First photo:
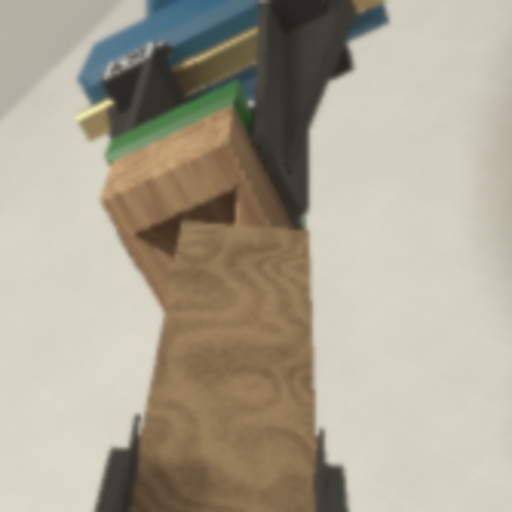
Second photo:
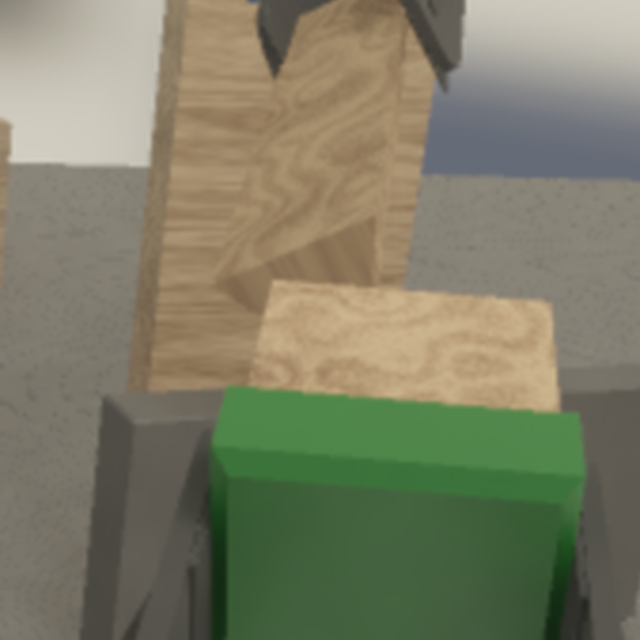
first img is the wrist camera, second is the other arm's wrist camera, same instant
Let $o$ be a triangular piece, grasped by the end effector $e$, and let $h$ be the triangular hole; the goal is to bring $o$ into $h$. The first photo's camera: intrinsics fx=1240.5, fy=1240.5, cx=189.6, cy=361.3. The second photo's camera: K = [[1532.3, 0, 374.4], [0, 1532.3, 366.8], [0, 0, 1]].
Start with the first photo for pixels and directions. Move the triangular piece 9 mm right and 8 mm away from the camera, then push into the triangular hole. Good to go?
No. That move goes the wrong way. Roll the triangular piece 30° counterclockwise, as seen from its tail end. Shift the triangular piece 9 mm left and 8 mm away from the camera. Then slide it straight in.
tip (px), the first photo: (243, 259)
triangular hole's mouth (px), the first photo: (200, 240)
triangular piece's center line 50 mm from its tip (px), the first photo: (231, 400)
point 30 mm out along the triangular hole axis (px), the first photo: (190, 307)
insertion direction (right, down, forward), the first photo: [0.07, -0.49, 0.87]
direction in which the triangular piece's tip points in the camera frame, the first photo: [0.07, -0.49, 0.87]
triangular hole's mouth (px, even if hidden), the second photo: (401, 421)
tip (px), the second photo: (317, 294)
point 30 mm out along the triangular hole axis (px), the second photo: (411, 293)
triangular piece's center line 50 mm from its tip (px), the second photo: (348, 137)
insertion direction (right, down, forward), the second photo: [-0.06, 0.51, -0.86]
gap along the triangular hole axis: 24 mm
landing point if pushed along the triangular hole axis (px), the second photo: (297, 397)
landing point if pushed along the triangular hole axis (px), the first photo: (246, 209)

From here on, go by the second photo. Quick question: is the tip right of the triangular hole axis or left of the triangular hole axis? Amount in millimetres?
left, 12 mm

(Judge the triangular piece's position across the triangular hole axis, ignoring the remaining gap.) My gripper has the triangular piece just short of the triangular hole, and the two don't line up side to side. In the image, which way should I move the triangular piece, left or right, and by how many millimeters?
Right, 12 mm
